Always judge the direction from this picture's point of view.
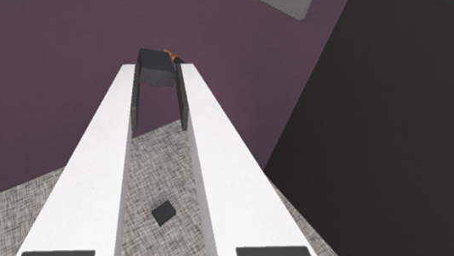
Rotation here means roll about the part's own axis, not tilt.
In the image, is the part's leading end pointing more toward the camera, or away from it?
Away
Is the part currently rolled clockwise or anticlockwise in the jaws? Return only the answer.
Clockwise
